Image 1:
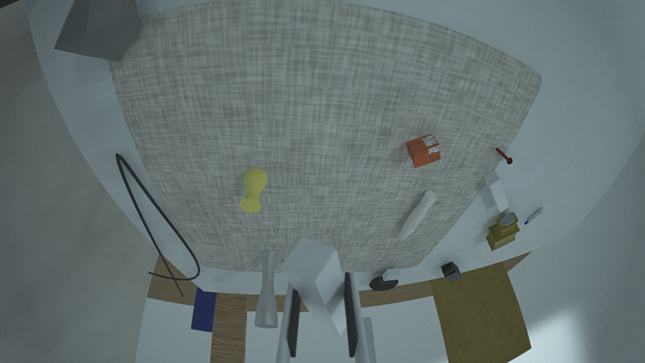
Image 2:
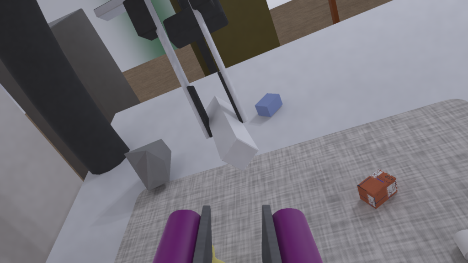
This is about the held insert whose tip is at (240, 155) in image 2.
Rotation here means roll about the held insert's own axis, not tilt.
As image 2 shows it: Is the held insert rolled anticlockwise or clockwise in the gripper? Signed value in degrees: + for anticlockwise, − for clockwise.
30

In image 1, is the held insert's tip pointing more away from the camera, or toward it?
Away

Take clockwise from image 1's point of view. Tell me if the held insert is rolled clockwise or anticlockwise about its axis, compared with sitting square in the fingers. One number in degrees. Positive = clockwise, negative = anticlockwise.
30

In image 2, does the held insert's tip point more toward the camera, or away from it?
Toward
